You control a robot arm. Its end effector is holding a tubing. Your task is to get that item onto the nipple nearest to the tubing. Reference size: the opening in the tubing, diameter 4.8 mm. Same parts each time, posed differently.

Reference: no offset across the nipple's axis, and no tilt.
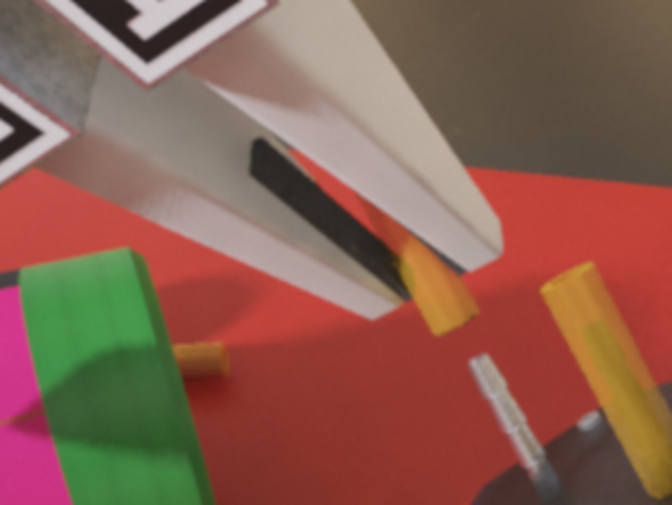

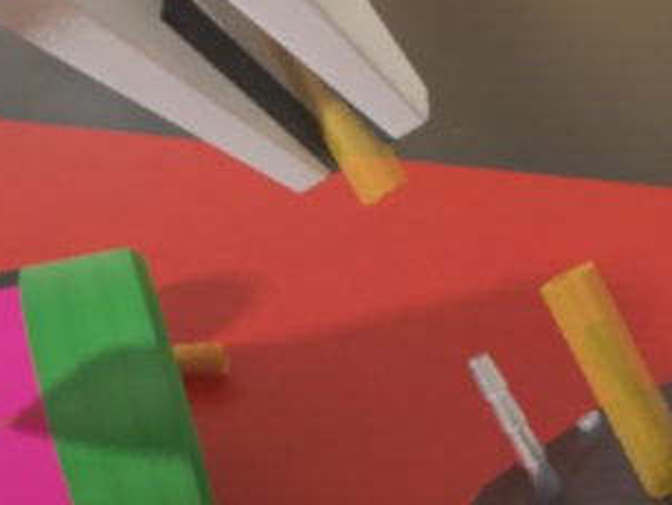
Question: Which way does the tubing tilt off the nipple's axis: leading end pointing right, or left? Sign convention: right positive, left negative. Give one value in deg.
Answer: 2

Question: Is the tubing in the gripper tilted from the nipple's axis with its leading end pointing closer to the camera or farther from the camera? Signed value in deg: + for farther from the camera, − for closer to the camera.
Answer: 1

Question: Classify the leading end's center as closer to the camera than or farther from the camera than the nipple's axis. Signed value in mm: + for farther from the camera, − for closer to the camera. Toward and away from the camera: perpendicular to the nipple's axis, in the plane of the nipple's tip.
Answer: 4.0

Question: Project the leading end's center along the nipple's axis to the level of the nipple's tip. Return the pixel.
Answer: (476, 353)

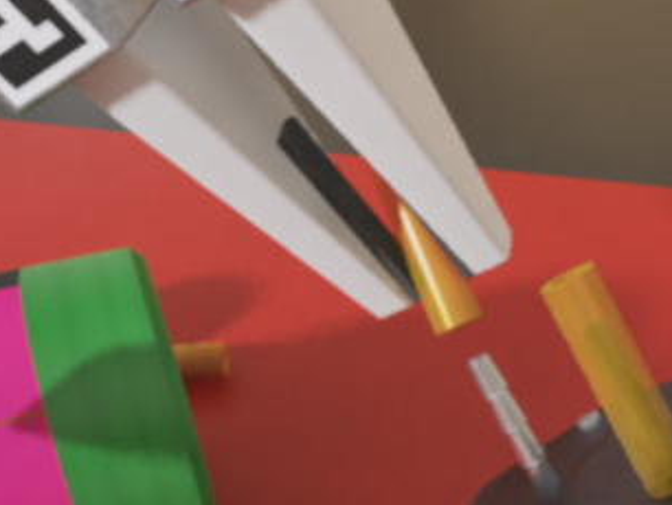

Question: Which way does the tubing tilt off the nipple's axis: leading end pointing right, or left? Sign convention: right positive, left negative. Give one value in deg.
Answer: -7

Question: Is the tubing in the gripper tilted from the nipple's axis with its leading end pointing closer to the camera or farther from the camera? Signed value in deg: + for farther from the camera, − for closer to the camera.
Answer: -12

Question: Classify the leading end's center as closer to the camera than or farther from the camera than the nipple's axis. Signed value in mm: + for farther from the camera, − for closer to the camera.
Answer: 3.6

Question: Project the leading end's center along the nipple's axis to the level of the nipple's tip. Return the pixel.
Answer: (475, 354)

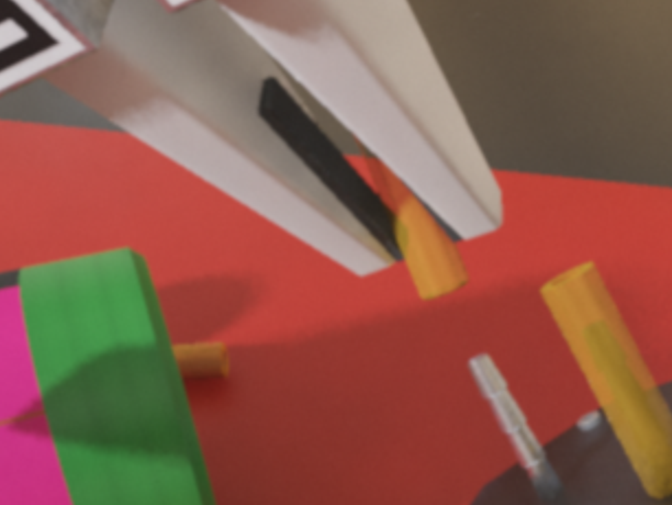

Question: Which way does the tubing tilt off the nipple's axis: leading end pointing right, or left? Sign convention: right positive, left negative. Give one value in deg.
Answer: -7

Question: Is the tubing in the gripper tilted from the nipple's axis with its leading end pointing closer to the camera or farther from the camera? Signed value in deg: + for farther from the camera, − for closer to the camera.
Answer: 3

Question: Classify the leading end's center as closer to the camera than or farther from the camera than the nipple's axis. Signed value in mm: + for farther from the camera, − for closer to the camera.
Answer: 0.3

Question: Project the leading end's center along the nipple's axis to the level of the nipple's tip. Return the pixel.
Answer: (482, 354)

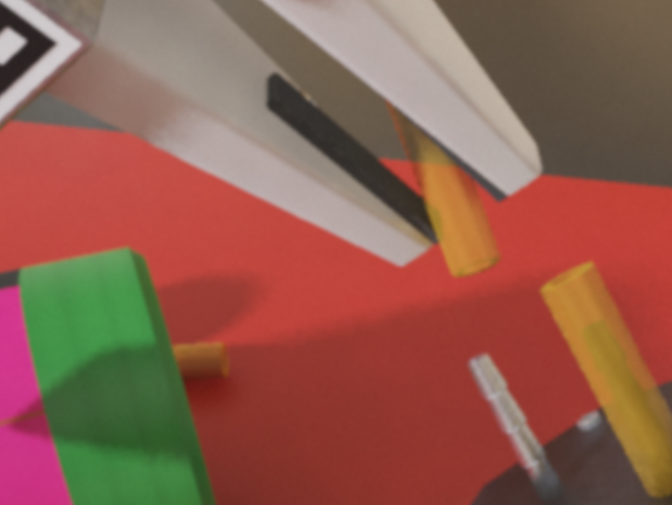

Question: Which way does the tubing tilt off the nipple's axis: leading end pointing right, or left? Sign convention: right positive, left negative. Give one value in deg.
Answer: -8

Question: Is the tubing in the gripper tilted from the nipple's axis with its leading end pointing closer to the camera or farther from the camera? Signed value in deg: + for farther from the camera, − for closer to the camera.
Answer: 7

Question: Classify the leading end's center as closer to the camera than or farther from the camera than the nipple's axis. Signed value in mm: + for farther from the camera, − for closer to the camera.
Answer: 0.0

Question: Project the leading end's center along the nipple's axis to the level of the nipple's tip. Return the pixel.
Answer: (515, 337)

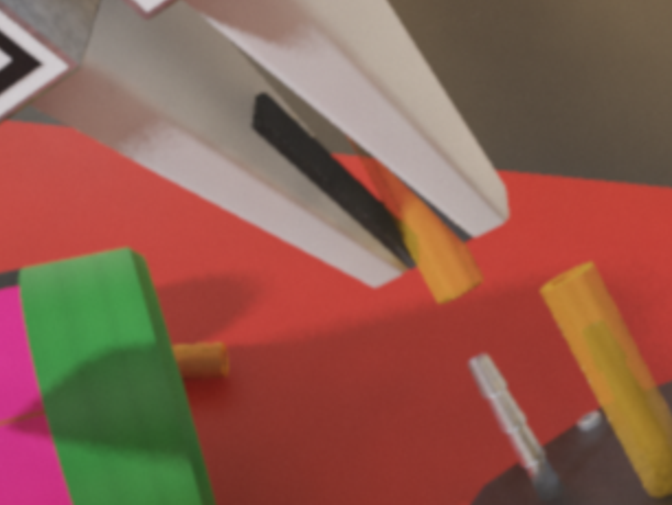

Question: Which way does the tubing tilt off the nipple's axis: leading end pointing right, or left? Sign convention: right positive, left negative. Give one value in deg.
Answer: -1

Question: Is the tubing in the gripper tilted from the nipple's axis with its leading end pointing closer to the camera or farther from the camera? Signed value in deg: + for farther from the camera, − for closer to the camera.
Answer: 0

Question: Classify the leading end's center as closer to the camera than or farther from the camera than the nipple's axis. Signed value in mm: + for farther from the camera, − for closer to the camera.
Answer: -1.1

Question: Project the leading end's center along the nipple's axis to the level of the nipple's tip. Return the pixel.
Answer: (494, 350)

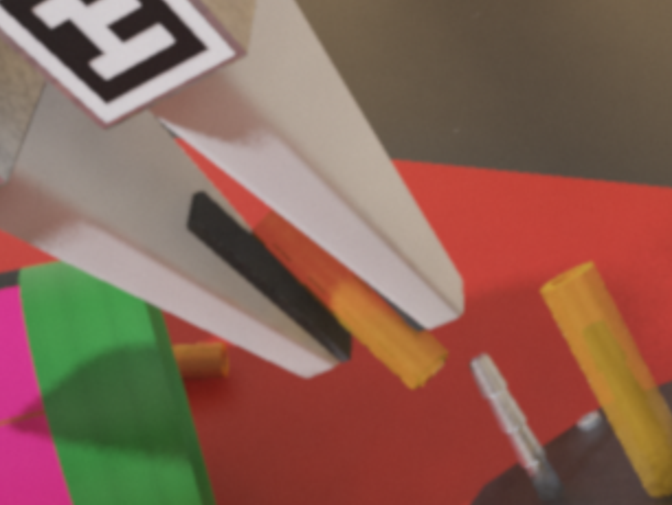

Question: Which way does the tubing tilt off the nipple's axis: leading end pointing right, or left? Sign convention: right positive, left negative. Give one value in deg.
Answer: 16

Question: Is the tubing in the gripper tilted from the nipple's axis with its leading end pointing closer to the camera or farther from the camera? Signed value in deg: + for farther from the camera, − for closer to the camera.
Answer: 3

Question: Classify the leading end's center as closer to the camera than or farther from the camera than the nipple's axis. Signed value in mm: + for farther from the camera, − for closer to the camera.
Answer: -1.6

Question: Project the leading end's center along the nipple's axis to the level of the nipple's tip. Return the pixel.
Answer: (437, 382)

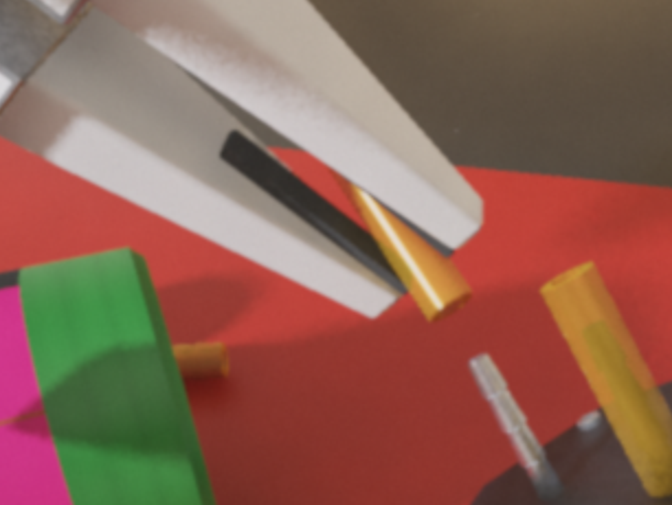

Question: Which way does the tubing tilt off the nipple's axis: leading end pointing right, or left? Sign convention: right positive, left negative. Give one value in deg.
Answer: 5

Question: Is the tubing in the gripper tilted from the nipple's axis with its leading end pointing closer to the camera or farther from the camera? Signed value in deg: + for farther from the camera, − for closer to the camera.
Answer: -18

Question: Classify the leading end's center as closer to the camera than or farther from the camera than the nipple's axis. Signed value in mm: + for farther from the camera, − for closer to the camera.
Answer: -1.3

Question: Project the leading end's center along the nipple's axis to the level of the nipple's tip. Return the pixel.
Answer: (479, 358)
